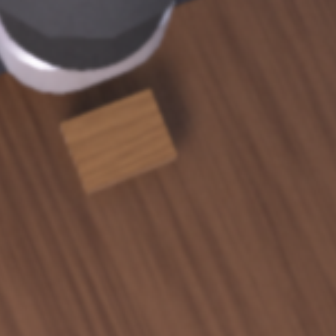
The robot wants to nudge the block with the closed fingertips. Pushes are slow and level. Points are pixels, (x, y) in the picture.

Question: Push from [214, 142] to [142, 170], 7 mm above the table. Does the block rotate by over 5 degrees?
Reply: Yes.
